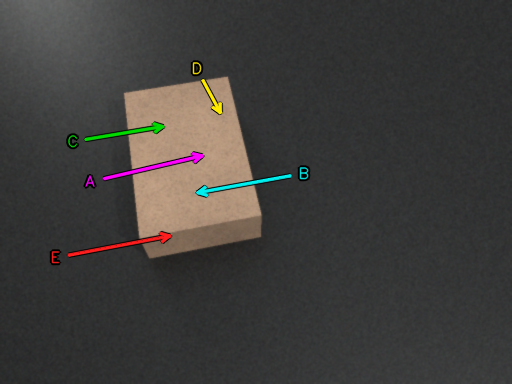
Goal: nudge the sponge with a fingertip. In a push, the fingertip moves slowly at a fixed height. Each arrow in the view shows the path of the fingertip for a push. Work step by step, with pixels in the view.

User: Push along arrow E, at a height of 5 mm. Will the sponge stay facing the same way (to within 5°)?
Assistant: Center of mass: [190, 162]
Path: [69, 255] to [169, 235]
Looking along the push, its line passes 41 mm right of the center of mass.
Pushing on the right turns it counterclockwise.
Answer: No
